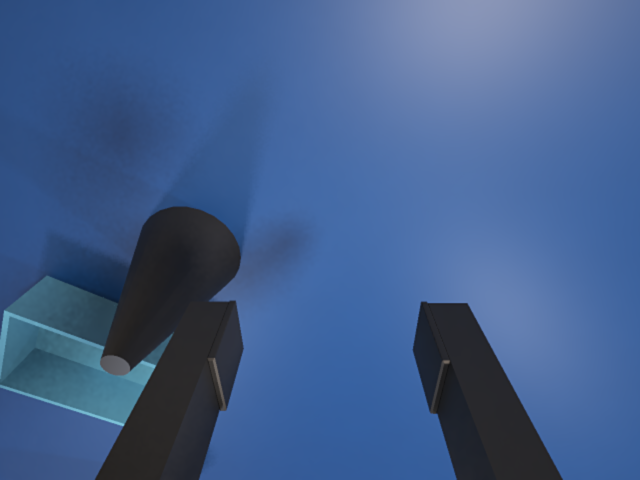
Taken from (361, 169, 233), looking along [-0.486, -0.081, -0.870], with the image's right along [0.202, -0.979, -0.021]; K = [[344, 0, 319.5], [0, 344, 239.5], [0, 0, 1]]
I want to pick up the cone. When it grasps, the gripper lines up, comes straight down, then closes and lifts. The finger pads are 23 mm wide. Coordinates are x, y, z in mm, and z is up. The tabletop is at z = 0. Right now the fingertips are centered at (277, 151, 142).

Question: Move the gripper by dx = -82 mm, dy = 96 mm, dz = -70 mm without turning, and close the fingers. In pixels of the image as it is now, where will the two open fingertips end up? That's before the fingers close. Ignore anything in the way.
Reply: (99, 316) and (197, 317)

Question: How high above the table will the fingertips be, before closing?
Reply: 72 mm

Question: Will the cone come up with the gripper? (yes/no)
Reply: yes
